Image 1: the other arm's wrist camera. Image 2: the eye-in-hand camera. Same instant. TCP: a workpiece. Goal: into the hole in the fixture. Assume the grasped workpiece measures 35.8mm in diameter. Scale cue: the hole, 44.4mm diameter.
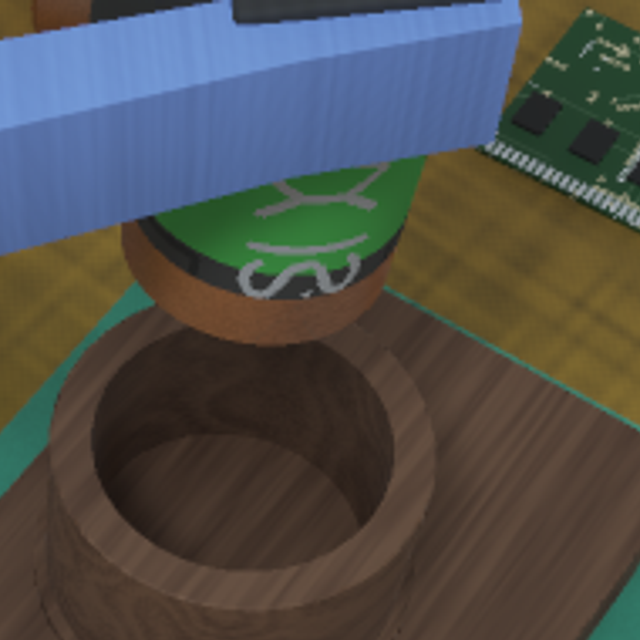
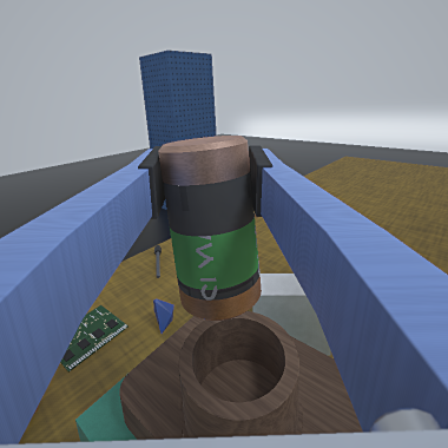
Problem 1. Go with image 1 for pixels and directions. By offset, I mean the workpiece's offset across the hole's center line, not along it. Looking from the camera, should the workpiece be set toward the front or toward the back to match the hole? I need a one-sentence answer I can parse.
It should be set toward the front.

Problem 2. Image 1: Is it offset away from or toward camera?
Away

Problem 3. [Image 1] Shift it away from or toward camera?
Toward

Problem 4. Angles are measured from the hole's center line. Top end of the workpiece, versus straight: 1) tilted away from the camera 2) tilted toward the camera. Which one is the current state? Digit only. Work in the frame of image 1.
1

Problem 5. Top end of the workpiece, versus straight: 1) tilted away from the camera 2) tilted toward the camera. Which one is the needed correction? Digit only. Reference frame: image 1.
2

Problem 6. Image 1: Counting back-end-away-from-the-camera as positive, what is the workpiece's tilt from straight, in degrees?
4.0 degrees

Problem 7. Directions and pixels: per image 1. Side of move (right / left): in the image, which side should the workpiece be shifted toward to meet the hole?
Right

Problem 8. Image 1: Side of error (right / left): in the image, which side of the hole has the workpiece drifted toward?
Left

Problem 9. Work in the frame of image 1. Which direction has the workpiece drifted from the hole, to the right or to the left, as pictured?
It has drifted to the left.

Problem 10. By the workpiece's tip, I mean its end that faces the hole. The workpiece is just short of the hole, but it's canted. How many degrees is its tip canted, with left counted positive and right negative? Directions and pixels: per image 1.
+3.2°
